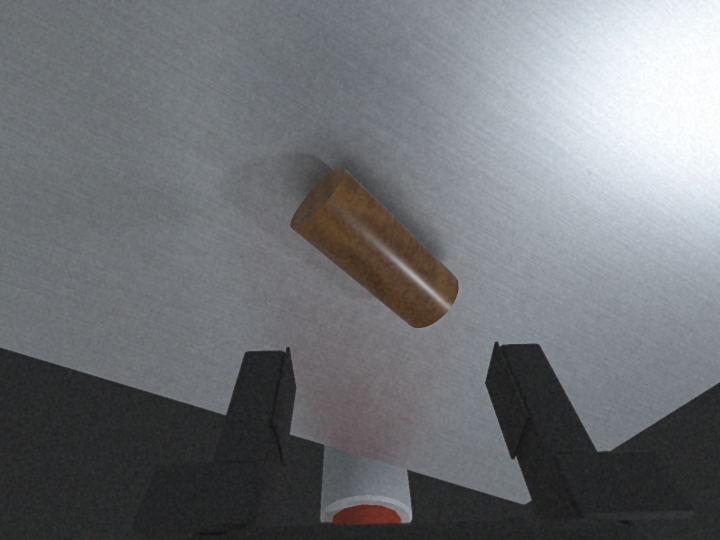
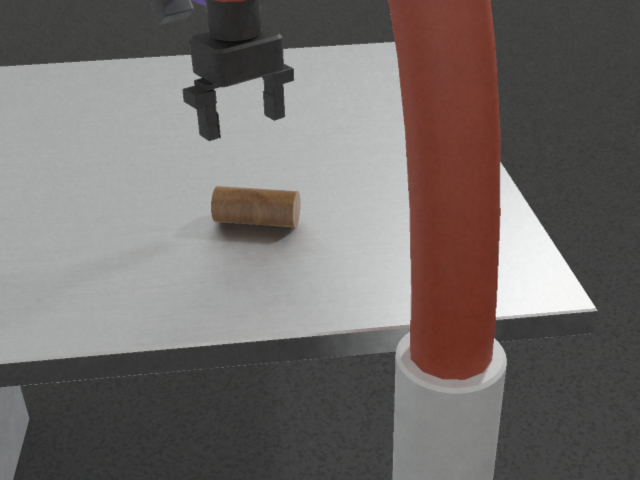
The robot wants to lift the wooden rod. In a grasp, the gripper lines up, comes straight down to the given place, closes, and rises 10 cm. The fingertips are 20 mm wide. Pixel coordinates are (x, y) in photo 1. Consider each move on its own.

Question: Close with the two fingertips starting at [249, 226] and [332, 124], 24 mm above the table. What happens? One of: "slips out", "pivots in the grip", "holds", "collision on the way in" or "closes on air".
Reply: closes on air

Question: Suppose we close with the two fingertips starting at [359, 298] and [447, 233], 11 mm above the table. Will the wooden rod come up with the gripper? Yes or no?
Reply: Yes

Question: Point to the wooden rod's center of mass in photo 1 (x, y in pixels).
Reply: [378, 252]
